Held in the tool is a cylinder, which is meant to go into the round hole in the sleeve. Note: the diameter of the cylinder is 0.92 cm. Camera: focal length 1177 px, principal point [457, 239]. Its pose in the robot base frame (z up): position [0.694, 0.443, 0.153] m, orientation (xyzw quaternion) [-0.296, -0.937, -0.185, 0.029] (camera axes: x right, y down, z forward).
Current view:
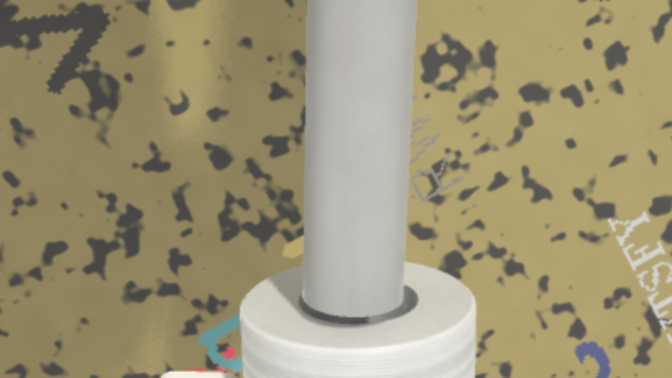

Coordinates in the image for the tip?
[353, 296]
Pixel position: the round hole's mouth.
[358, 299]
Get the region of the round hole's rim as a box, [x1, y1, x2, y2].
[298, 277, 418, 324]
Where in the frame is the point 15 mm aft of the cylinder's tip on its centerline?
[358, 137]
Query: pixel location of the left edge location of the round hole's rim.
[298, 301]
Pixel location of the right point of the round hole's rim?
[418, 297]
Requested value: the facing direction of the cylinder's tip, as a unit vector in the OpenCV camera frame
[-0.06, 0.94, 0.34]
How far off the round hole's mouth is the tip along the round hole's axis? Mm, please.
1.5 mm
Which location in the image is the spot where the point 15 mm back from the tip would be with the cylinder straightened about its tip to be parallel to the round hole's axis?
[349, 137]
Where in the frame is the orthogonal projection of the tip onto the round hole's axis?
[358, 284]
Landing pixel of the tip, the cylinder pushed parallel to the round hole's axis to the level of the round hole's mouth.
[353, 311]
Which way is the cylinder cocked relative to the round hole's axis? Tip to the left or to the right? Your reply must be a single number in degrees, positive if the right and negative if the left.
-3
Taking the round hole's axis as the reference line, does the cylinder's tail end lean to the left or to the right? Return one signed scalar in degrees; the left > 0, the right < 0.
-3
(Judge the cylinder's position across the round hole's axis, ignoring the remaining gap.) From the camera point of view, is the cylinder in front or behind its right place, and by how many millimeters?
In front, 2.8 mm
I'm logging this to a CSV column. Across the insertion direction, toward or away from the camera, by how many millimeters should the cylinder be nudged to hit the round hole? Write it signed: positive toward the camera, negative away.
-2.8
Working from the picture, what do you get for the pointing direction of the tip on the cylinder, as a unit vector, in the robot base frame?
[0.60, 0.80, -0.02]
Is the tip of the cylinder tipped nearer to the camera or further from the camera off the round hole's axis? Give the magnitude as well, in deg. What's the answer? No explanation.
0°
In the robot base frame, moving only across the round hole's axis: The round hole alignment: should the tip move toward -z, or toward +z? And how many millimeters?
2.8 mm -z
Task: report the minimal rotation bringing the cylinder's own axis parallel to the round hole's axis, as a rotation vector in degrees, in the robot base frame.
[0, 0, 3]
